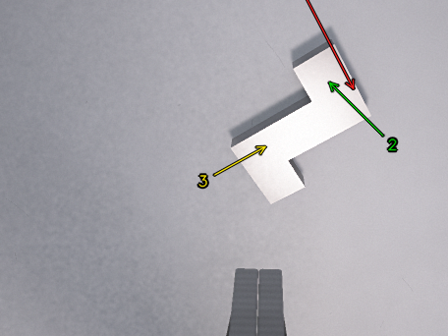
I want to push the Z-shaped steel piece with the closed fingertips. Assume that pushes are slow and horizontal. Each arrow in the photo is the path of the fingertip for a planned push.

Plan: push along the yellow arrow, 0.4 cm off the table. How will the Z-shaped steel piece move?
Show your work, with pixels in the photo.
The push goes from (214, 174) to (265, 146).
In the photo, it goes mostly right.
The center of mass is at (298, 127).
The push's line passes through the center of mass.
Pushing right, through the center of mass, slides it with almost no turn.
Answer: It slides along with almost no turn.
